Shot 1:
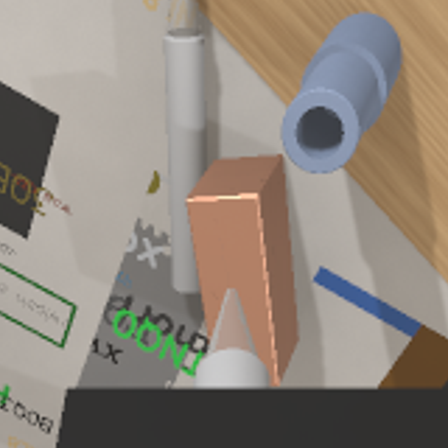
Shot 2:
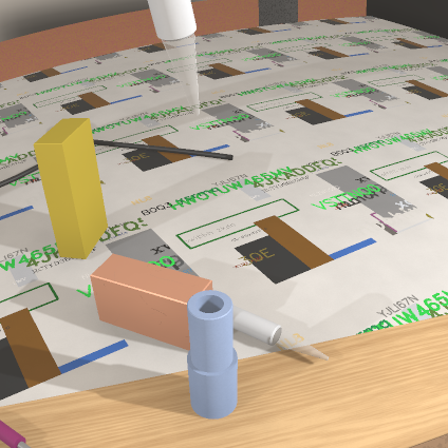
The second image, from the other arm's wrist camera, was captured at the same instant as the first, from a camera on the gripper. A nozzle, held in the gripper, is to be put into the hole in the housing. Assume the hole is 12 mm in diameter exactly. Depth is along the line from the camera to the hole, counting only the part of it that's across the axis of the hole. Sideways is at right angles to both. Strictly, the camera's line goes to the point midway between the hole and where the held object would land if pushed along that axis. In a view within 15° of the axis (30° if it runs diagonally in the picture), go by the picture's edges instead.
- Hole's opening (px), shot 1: (319, 133)
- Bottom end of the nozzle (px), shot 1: (231, 293)
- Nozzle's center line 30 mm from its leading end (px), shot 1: (231, 376)
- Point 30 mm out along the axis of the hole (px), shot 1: (293, 178)
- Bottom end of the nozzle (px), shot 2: (196, 114)
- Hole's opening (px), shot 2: (209, 303)
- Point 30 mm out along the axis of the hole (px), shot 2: (206, 245)
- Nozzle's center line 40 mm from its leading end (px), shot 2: (171, 9)
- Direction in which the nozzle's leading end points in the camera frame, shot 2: [0.21, 0.54, 0.82]
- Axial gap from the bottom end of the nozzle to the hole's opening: 84.1 mm
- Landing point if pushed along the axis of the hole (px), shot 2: (207, 302)
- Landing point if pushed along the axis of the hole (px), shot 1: (319, 138)
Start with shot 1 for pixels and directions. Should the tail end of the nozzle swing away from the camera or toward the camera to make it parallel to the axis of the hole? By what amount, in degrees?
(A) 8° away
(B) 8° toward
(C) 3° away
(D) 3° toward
A
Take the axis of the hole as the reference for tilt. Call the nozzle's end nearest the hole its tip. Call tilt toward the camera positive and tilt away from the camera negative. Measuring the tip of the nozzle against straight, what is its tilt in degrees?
-8°
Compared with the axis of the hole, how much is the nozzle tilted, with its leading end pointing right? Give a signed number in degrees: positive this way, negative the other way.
-12
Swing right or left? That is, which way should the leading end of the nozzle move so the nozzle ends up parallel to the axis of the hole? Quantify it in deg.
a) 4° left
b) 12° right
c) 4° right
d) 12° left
b
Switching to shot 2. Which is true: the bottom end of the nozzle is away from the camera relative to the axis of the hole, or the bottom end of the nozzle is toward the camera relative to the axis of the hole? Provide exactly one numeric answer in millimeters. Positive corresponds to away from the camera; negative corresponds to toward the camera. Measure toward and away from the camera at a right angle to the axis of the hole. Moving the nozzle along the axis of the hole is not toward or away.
0.8
